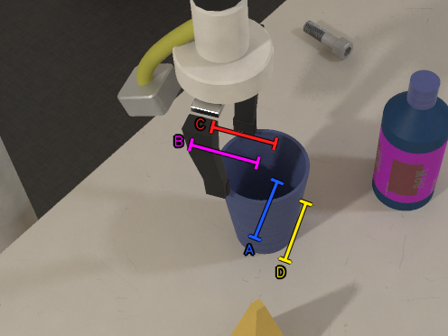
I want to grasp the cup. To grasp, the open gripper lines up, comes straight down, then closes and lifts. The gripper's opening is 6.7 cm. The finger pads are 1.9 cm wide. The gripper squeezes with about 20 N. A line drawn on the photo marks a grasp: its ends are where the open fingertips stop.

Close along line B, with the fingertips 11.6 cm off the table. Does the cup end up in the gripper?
No
